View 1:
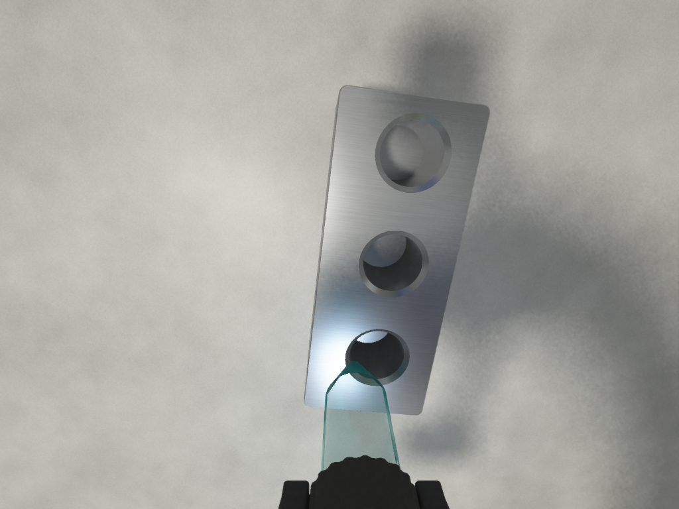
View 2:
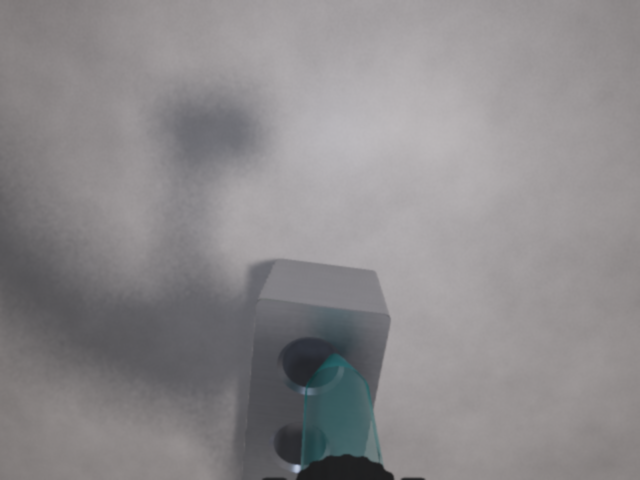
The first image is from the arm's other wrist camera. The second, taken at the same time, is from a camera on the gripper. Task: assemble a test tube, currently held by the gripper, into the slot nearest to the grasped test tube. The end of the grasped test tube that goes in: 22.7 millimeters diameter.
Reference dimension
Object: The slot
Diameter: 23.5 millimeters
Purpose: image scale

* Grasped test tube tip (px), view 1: (353, 366)
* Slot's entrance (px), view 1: (377, 358)
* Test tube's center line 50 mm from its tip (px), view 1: (360, 468)
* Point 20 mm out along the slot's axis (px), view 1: (384, 389)
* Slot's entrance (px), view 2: (310, 366)
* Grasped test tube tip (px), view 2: (335, 359)
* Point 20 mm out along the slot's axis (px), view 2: (307, 400)
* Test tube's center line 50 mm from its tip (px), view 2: (342, 467)
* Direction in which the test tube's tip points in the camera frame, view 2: [0.00, -0.28, 0.96]
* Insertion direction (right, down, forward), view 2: [0.03, -0.28, 0.96]
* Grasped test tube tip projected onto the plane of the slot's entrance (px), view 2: (335, 359)
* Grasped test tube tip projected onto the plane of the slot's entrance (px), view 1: (353, 366)
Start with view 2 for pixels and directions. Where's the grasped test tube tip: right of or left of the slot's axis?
Right
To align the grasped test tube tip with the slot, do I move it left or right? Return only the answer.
Left
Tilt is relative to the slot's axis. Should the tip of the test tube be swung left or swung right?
It should be swung right.
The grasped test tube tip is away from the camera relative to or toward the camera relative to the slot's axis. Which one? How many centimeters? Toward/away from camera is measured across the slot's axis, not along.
Toward, 0.41 cm
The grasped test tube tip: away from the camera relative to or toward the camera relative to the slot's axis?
Toward
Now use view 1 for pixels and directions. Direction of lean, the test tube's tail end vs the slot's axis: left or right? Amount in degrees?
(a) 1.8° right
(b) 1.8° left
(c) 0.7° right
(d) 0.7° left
b
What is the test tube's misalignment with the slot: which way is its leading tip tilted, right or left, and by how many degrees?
Right, 1.8 degrees
